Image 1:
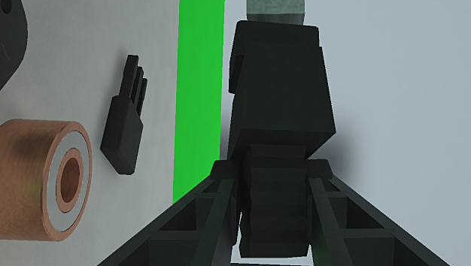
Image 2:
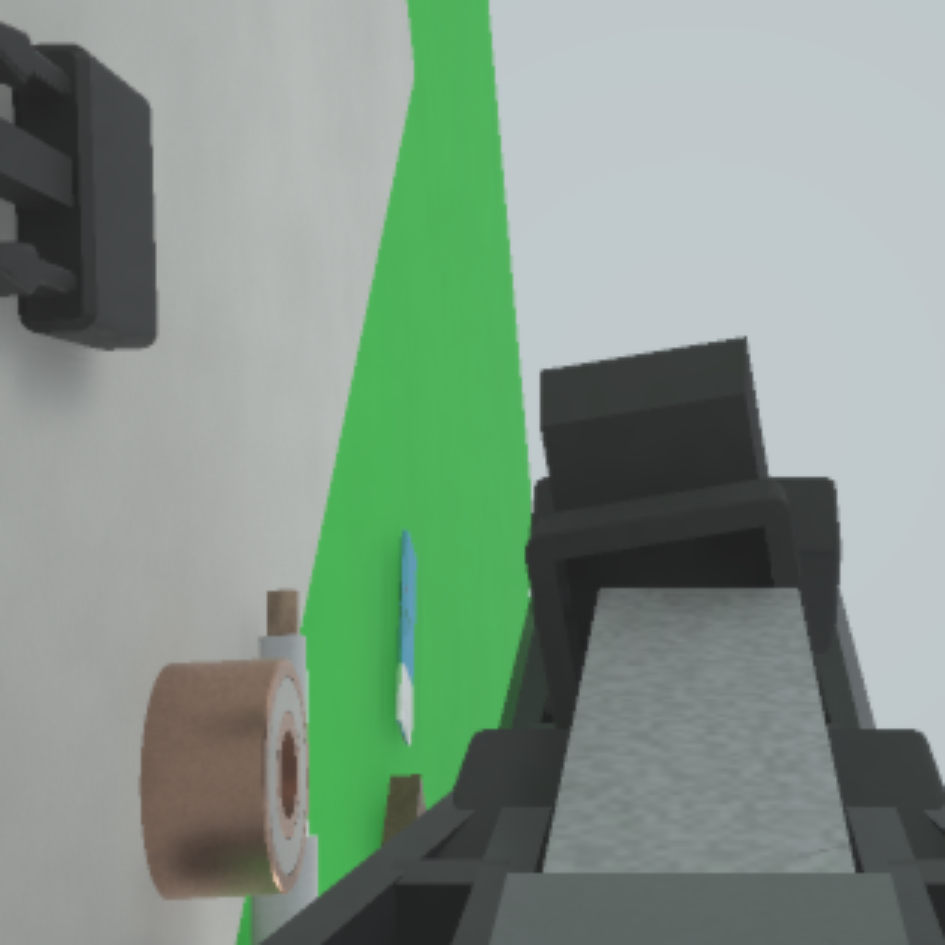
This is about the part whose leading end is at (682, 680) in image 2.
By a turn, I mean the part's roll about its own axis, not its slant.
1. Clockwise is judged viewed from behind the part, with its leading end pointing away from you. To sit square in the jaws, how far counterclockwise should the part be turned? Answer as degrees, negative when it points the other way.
+9
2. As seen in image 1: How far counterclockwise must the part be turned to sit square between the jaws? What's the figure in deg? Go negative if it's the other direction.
+9
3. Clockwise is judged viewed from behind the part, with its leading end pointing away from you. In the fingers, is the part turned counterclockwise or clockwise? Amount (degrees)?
clockwise, 9°
